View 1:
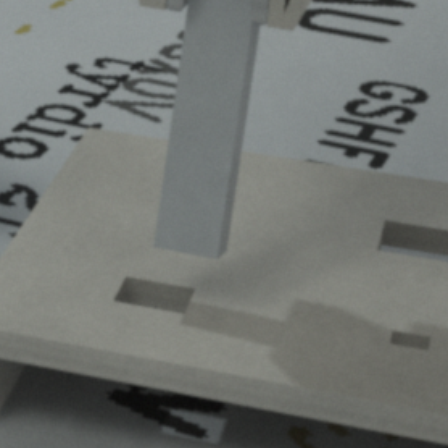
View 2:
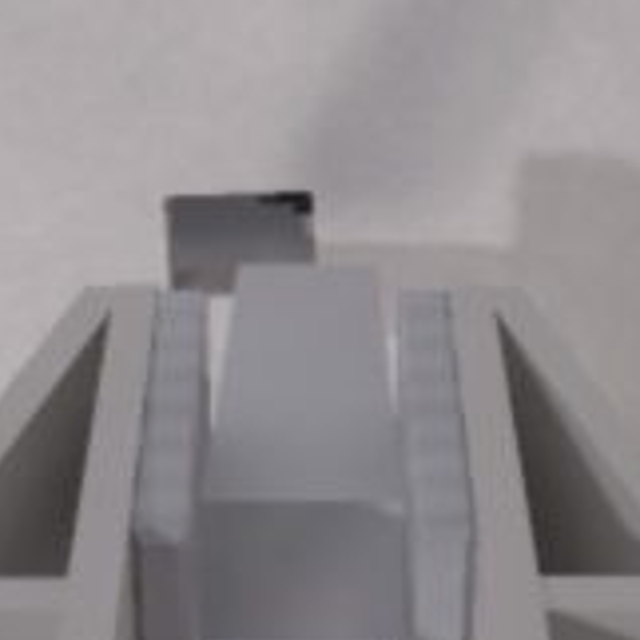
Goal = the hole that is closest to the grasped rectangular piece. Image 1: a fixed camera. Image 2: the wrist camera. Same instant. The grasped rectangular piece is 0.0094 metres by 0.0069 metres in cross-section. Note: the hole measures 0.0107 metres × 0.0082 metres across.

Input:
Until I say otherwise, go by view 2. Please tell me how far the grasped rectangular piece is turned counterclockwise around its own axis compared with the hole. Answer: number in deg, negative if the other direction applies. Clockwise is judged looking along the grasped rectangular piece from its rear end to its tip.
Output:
-3

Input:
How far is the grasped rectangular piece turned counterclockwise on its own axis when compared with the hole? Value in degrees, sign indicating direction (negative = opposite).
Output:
-3

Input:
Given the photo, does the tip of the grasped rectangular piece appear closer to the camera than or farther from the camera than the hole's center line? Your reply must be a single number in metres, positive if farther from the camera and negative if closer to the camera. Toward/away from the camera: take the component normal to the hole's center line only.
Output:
+0.0005

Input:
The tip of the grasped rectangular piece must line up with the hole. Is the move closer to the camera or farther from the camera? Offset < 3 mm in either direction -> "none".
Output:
none

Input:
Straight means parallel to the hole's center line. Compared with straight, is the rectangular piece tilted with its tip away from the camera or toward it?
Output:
It's tilted with its tip away from the camera.

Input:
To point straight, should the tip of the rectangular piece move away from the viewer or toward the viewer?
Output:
toward
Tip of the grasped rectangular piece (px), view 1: (190, 249)
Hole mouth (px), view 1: (154, 294)
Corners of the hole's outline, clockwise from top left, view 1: (125, 276), (195, 288), (184, 313), (113, 300)
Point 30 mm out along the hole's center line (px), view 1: (169, 107)
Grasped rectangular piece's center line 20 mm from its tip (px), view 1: (210, 113)
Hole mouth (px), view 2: (240, 244)
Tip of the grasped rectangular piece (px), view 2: (307, 314)
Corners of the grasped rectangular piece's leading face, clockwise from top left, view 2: (238, 264), (377, 265), (376, 364), (239, 363)
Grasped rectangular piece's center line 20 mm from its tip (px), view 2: (306, 396)
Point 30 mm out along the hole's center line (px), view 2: (221, 474)
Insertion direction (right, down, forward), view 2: [0.01, -0.39, 0.92]
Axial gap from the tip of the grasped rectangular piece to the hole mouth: 0.0089 m
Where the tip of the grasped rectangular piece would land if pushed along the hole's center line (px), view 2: (309, 254)
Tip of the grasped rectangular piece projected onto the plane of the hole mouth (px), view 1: (185, 303)

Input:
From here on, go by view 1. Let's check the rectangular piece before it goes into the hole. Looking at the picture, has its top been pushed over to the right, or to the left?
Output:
Right
